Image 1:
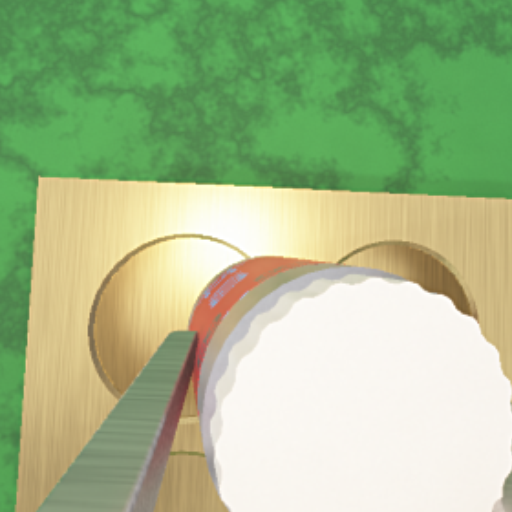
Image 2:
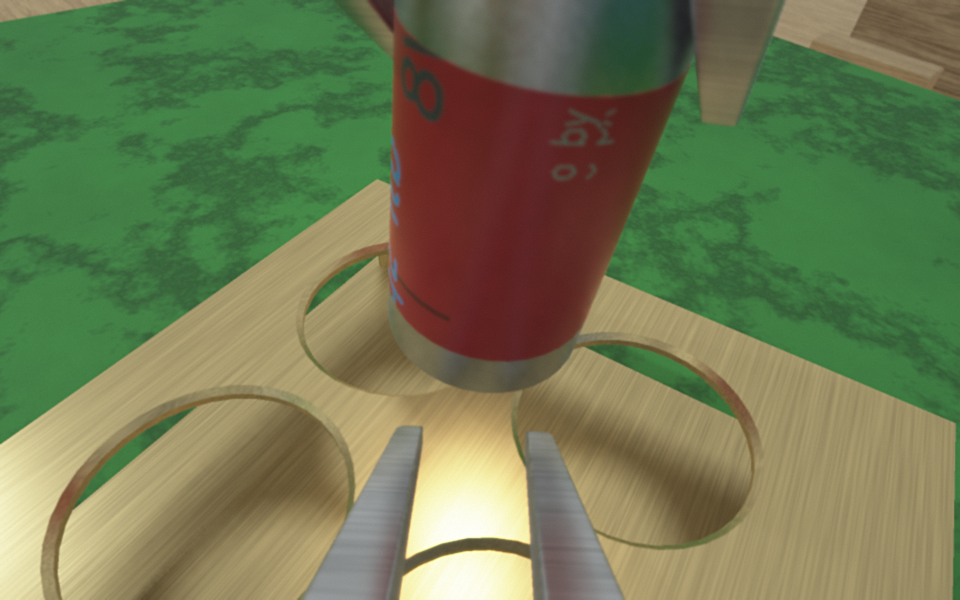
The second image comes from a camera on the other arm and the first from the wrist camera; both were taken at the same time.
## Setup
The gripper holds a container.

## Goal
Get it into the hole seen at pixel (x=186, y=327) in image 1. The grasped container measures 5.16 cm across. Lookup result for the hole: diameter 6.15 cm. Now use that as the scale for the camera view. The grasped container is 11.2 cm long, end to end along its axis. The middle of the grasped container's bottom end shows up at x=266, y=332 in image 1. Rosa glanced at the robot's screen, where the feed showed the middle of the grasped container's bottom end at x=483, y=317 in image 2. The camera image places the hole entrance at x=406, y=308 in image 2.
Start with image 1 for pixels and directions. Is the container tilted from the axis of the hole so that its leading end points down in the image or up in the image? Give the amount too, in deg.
0 degrees
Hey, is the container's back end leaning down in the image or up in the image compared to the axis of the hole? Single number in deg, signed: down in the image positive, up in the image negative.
0
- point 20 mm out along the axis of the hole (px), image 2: x=404, y=258
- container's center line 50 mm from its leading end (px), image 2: x=515, y=163
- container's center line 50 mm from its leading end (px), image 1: x=296, y=361
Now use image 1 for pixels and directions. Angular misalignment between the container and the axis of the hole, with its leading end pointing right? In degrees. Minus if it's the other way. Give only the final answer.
-5
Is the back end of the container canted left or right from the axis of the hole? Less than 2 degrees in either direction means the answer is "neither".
right
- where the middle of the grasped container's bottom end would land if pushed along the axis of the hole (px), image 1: x=264, y=328
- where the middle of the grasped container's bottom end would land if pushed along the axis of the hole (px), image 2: x=480, y=346
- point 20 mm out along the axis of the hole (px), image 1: x=182, y=335
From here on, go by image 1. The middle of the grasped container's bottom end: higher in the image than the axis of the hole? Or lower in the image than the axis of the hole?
lower
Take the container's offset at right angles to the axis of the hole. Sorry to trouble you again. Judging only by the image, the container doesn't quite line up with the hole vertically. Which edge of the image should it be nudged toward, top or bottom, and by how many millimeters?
Top, 1 mm
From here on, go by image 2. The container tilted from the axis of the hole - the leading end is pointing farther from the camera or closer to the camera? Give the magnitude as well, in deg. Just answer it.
farther, 3 degrees
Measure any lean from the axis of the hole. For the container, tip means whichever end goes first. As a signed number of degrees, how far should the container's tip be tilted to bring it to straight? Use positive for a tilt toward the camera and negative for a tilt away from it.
+3°
